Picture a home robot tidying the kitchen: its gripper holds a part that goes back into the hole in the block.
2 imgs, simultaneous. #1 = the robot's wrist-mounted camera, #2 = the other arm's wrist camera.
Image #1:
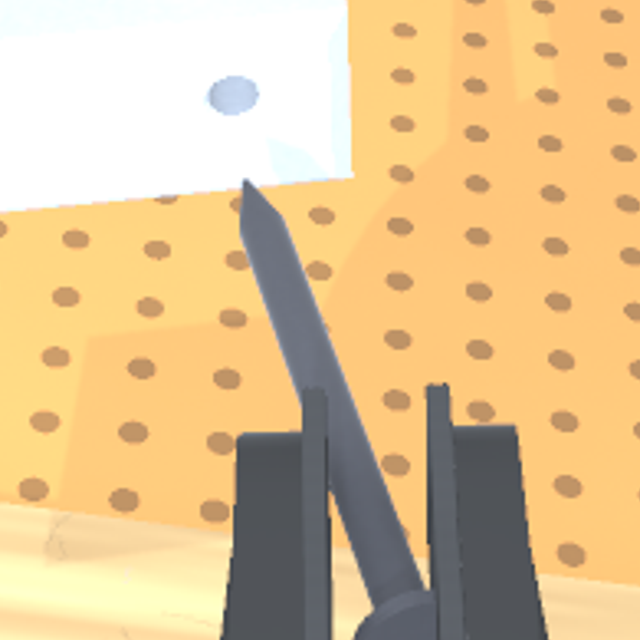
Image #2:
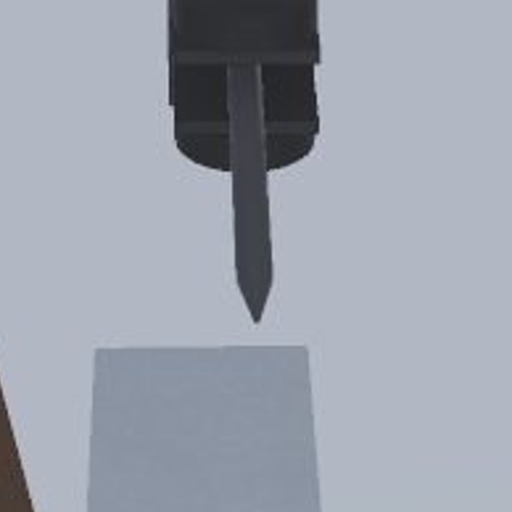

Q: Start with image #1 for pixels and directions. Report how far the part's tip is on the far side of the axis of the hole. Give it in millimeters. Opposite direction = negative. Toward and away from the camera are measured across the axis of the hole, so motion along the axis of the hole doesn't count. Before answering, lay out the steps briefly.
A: Image #1: tip at (245, 181), hole at (233, 99)
Image #2: tip at (256, 321), hole at (226, 417)
Let g be the gap along the axis, d the offset away from image #1's camera, and s the offset to the right in image #1
s ≈ 0.1 mm
In image #1 it looks 5.5 mm out along the axis: 0.64 g + 0.77 d = 5.5
In image #2 it looks 2.8 mm across the axis (right is positive): -1.0 d + 0.07 s = 2.8
Solving: g = 12.0 mm, d = -2.8 mm
Answer: -2.8
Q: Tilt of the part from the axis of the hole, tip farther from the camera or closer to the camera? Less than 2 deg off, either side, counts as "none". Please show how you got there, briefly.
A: If it were straight, the part would be seen about 42° from end-on
It's seen about 43° from end-on
Its tail end leans 43 - 42 = 1° farther from the camera, so its tip points closer to the camera
Answer: none
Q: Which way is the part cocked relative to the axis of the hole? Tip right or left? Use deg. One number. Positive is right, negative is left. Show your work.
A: Tip at (245, 181)
30 mm back along its center line: (367, 513)
If it were straight, that would be at (287, 525)
The difference has a component of 81.9 px right
At about 17.17 px/mm, that's 81.9 / 17.17 = 4.8 mm
Its tail end leans asin(4.8 / 30) = 9° that way, so its tip points left
Answer: -9
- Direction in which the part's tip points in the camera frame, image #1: [-0.29, -0.55, 0.78]
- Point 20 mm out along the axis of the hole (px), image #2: (221, 263)
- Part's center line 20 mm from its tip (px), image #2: (248, 156)
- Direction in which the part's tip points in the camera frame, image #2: [0.04, 0.68, -0.73]
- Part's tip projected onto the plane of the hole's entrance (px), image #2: (261, 417)
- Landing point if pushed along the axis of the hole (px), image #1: (231, 68)
